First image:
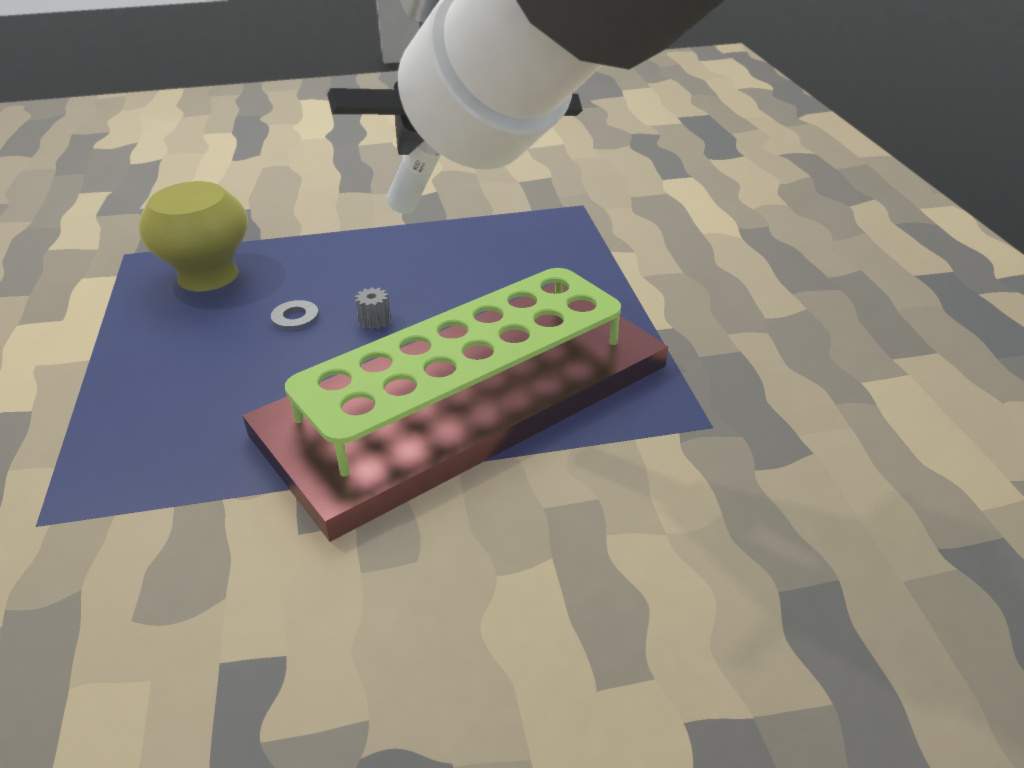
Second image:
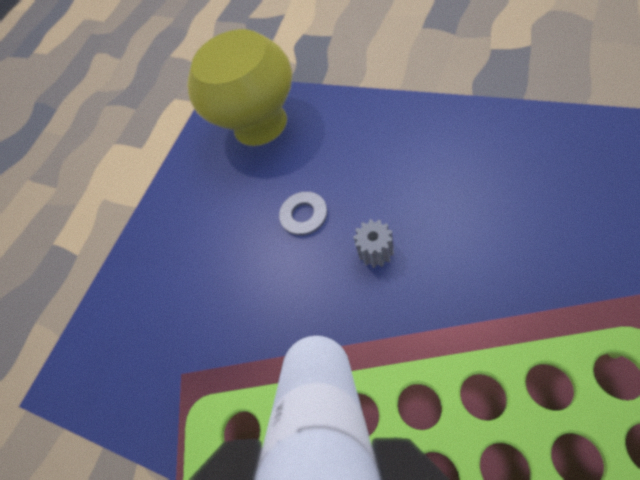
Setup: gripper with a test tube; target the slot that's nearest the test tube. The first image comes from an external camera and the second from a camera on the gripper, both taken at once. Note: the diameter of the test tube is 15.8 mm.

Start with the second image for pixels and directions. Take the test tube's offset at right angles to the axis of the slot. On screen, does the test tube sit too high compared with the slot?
Yes

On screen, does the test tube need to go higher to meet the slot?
No

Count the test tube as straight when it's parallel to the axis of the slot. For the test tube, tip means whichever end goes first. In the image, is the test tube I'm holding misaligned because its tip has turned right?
No

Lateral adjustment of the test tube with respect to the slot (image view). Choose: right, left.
Left

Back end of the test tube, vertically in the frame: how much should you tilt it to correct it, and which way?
29°, up
